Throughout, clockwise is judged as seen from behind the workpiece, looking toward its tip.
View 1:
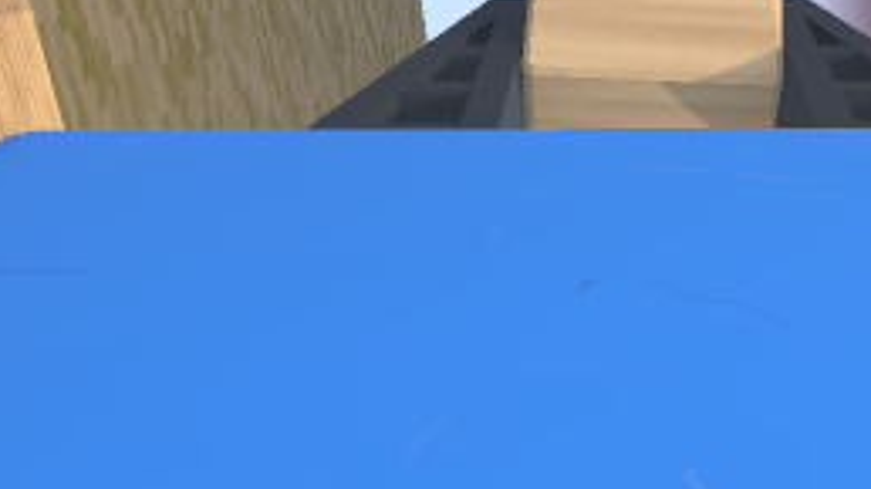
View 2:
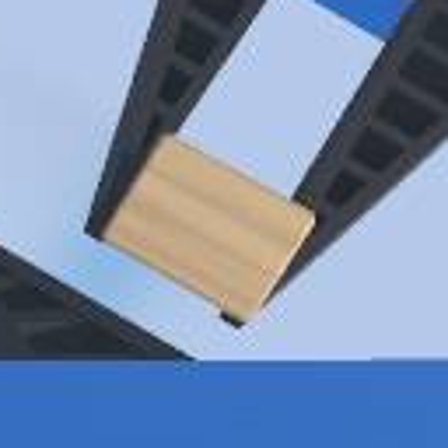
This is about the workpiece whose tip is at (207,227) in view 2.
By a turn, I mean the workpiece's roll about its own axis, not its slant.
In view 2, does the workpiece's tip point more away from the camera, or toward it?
Toward

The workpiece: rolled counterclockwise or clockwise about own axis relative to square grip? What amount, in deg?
Clockwise, 2.4°
